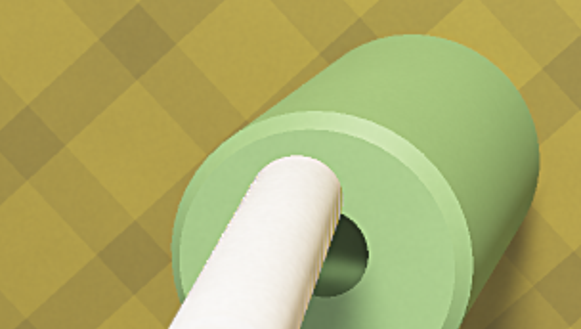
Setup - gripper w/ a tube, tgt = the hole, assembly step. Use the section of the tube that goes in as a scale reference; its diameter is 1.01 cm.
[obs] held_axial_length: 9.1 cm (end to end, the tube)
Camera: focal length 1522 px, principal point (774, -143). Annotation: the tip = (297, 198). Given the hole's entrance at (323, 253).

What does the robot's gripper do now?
Swing the tube's rear end 12° left, pivoting on its tip. Shift the tube 0.12 cm left and 1.04 cm down in the image. Then slide it straight in.
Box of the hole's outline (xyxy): [278, 208, 368, 297]
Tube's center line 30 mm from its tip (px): (249, 301)
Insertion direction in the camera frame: [0.04, -0.10, 0.99]
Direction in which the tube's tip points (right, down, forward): [-0.16, -0.09, 0.98]
